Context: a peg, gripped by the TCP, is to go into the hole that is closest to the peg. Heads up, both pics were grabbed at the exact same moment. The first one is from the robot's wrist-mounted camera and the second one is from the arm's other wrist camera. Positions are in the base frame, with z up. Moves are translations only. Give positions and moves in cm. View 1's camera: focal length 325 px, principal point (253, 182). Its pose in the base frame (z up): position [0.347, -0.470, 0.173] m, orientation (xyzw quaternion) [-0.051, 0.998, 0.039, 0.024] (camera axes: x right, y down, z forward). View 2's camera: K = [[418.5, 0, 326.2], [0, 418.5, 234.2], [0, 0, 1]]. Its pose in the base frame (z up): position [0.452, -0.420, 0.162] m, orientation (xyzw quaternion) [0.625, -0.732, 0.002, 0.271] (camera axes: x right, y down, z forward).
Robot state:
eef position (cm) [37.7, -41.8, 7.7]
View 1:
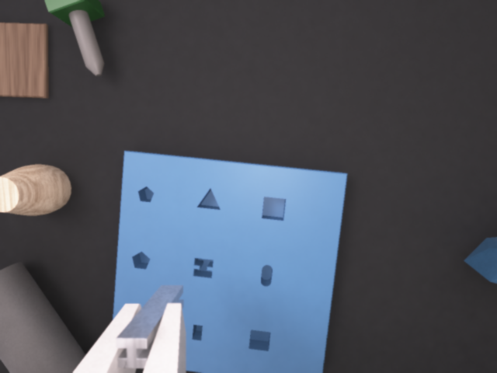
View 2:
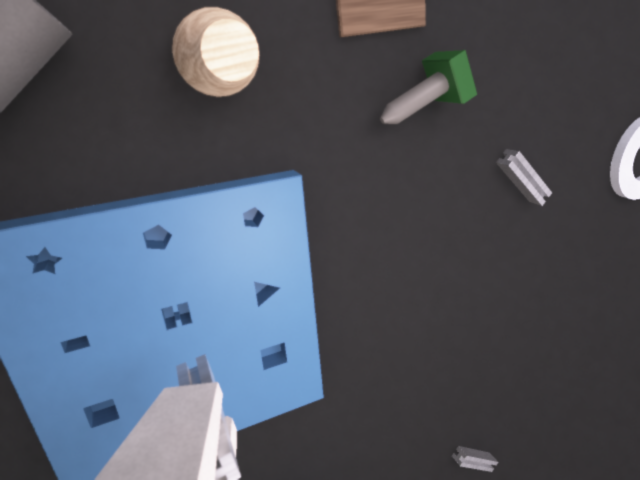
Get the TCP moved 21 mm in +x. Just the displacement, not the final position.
[2.1, 0.0, 0.0]
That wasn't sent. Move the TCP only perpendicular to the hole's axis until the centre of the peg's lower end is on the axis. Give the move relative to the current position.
[-0.4, 0.2, 0.0]
